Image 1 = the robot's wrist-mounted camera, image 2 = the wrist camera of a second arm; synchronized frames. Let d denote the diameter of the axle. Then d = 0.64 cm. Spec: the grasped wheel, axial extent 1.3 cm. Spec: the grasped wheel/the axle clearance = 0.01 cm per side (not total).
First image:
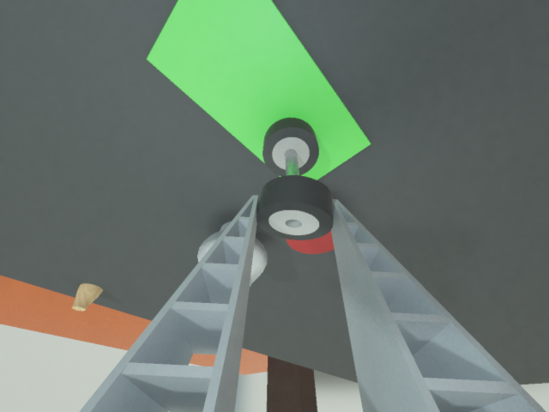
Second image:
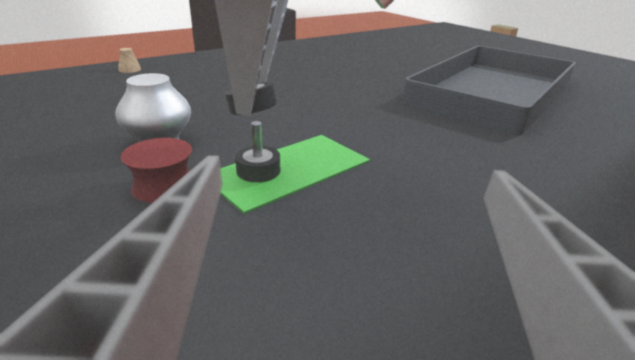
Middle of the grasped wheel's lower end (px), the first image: (296, 197)
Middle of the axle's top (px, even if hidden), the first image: (293, 181)
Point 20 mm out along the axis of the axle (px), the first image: (295, 212)
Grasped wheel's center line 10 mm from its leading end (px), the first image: (294, 217)
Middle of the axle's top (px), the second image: (256, 123)
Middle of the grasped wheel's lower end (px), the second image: (253, 108)
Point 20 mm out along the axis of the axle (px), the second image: (254, 92)
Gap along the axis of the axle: 10.3 mm
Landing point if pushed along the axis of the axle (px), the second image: (254, 123)
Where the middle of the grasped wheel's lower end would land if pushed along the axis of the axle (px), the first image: (294, 182)

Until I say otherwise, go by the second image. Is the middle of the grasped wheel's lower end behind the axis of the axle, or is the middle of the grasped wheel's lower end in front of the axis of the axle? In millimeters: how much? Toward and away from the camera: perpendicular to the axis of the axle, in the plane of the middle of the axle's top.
0.6 mm in front

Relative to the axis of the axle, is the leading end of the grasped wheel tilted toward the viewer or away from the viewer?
Toward

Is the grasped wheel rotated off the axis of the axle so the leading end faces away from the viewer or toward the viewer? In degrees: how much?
10° toward

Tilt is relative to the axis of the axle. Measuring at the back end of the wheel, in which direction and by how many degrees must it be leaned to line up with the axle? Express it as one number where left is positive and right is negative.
-11°

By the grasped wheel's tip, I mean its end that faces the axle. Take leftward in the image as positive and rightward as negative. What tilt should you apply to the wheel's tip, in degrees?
11°

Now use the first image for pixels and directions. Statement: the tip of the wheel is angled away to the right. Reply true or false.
true

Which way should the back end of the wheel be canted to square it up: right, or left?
It should be canted right.
